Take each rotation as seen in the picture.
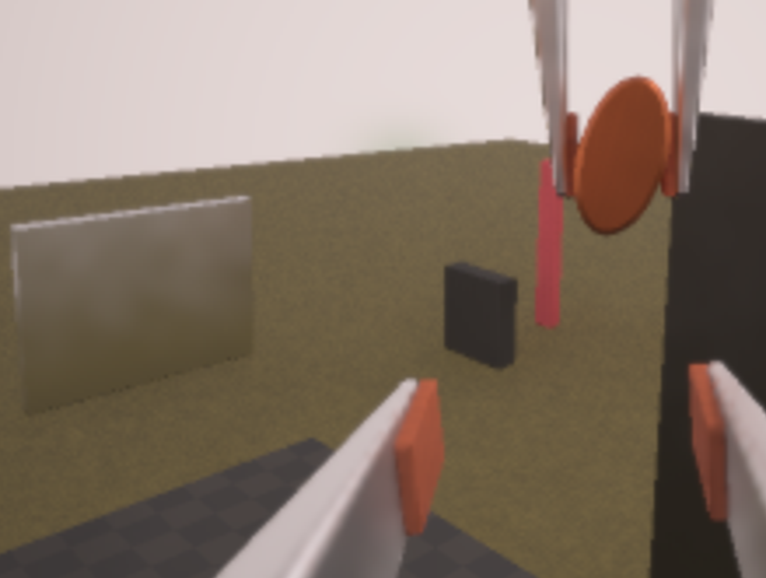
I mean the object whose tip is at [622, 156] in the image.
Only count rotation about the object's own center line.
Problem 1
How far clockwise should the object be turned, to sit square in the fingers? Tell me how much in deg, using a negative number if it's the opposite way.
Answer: -16
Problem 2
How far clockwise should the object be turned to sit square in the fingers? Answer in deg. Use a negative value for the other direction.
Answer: -16
